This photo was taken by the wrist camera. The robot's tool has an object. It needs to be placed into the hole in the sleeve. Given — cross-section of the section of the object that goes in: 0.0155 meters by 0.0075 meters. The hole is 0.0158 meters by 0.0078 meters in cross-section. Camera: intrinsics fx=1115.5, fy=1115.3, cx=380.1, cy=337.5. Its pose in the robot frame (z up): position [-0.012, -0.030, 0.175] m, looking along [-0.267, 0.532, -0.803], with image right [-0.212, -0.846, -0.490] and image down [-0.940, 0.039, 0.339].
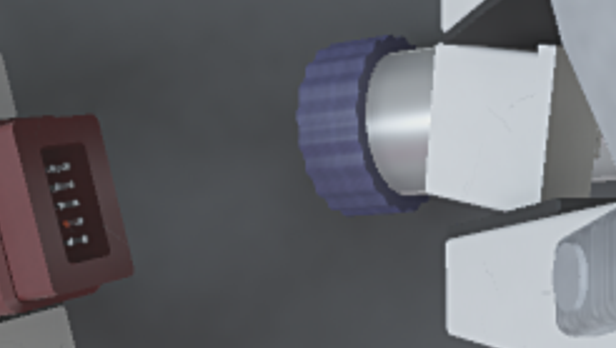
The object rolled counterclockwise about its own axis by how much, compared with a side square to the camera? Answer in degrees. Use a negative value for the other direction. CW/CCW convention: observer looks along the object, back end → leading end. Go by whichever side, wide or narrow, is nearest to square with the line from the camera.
8
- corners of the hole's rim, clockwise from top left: [38, 146], [83, 141], [111, 255], [68, 265]

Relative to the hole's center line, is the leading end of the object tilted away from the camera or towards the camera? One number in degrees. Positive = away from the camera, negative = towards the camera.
15

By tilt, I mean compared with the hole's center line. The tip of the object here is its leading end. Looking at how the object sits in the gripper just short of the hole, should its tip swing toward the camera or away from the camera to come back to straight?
Its tip should swing 15° toward the camera.

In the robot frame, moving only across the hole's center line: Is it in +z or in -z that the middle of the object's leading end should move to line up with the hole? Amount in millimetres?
+z, 1.7 mm

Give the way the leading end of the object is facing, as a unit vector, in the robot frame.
[0.20, 0.93, -0.29]

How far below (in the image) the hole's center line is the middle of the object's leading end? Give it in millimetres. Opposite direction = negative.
0.3

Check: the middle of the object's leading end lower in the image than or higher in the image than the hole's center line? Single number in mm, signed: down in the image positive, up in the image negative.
0.3
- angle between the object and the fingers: 34°
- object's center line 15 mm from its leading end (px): [566, 137]
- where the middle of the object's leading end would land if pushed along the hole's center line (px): [86, 202]
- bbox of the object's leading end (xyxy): [422, 42, 482, 193]

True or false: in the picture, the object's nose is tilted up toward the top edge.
True

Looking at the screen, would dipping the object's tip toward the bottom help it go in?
Yes

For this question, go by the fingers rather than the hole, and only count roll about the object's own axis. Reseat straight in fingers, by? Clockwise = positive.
+8°

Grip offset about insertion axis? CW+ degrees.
-8°
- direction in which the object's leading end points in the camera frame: [-0.69, -0.25, 0.68]

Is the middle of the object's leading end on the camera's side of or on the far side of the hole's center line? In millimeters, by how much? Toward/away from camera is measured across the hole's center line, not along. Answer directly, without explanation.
far side, 1.7 mm
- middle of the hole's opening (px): [76, 202]
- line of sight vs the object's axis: 48°

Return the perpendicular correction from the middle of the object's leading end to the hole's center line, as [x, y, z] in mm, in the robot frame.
[0.5, 0.1, 1.7]

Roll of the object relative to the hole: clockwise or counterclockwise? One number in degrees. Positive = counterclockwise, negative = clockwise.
-3

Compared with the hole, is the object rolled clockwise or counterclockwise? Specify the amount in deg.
clockwise, 3°
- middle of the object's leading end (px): [452, 118]
